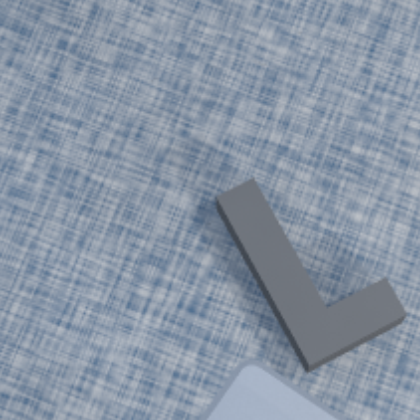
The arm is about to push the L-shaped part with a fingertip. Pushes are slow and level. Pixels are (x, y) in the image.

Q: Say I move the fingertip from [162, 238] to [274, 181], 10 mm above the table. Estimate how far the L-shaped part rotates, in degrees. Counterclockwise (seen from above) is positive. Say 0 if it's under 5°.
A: -28
